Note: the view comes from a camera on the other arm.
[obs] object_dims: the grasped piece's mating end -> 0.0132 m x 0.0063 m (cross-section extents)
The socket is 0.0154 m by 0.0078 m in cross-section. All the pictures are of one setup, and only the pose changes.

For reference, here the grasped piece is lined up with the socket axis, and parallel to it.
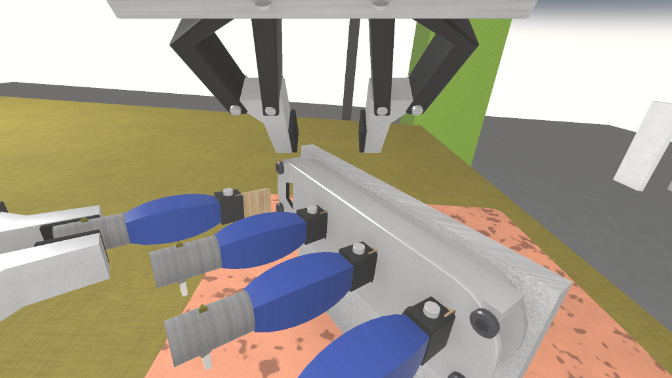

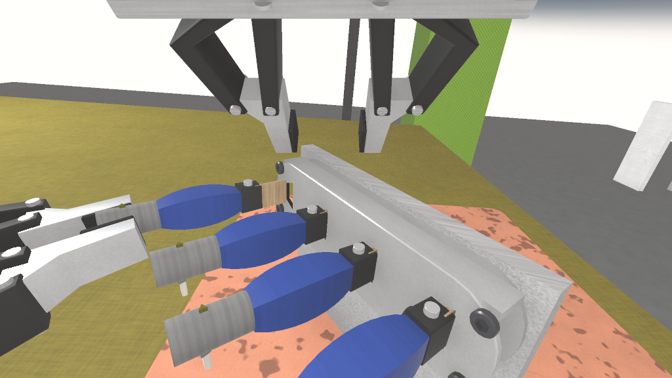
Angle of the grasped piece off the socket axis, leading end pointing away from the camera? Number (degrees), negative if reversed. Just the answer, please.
0
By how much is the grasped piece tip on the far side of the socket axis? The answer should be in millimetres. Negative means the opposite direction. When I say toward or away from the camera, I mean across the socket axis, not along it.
5.5
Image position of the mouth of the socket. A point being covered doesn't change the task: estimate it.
[289, 193]
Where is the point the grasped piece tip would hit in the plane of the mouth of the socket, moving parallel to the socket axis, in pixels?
[284, 189]
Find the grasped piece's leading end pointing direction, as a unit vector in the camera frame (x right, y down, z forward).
[0.82, -0.19, 0.55]

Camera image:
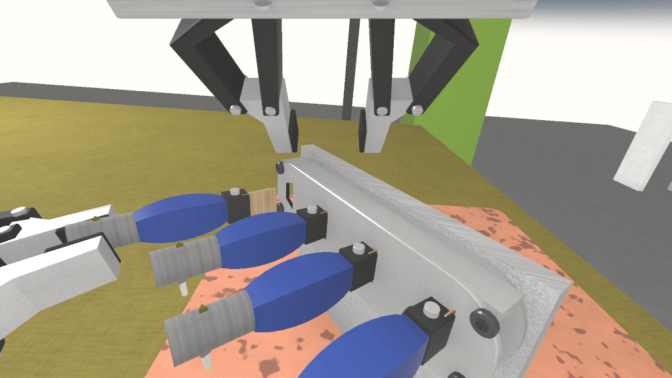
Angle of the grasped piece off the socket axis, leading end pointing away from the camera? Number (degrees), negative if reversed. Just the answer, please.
0
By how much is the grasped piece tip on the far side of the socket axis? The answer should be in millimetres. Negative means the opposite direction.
0.3
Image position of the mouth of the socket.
[289, 193]
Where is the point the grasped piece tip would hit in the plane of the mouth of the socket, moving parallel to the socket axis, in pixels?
[289, 194]
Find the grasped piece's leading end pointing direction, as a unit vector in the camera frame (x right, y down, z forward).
[0.82, -0.19, 0.54]

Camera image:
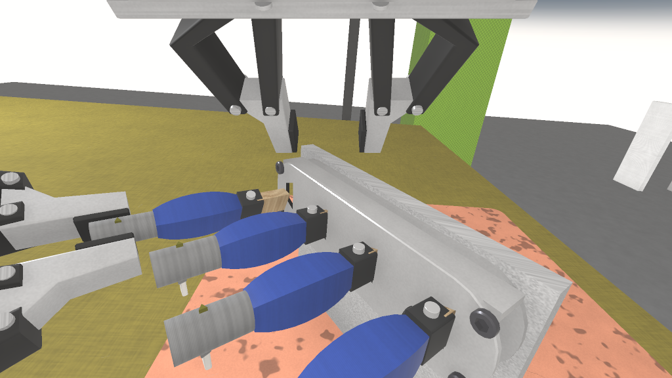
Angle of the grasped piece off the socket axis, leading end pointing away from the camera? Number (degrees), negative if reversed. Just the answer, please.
0
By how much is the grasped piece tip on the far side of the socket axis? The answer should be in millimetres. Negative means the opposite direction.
1.6
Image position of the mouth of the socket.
[289, 193]
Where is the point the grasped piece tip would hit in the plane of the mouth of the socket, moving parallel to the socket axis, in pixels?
[288, 196]
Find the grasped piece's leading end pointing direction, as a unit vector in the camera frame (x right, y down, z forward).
[0.82, -0.17, 0.55]

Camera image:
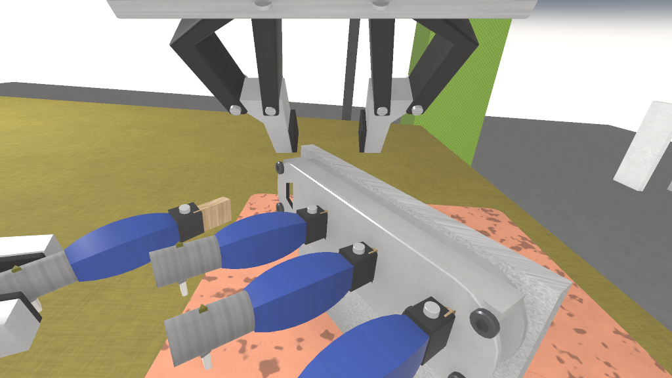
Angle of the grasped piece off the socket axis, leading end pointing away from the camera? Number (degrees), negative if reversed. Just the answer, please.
8
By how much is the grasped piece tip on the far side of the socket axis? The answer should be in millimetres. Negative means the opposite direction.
4.2
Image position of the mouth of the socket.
[289, 193]
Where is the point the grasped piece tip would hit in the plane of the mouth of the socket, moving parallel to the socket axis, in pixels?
[286, 193]
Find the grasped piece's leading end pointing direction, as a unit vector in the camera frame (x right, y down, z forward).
[0.69, -0.32, 0.65]

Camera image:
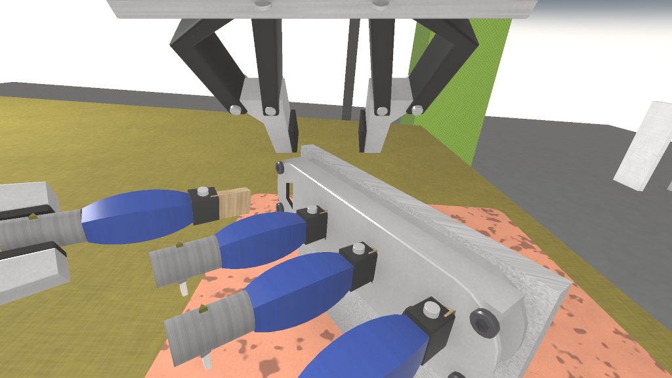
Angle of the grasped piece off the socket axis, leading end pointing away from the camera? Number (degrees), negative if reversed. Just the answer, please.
-1
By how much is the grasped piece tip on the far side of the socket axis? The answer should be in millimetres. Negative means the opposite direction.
-6.1
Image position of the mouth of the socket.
[289, 193]
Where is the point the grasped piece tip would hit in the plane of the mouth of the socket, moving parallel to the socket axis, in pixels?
[293, 188]
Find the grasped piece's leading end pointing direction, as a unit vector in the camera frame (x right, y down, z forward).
[0.83, -0.15, 0.53]

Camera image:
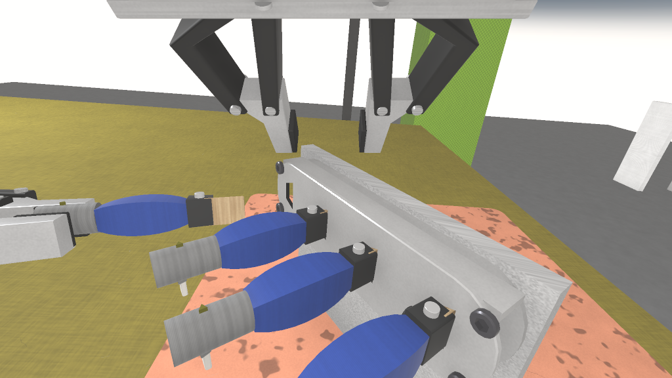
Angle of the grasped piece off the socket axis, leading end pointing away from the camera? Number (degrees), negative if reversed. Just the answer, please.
-17
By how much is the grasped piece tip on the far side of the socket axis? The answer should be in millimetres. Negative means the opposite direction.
0.9
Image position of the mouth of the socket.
[289, 193]
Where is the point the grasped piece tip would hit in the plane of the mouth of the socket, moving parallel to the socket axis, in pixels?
[289, 197]
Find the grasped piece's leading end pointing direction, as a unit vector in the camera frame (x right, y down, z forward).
[0.96, -0.06, 0.28]
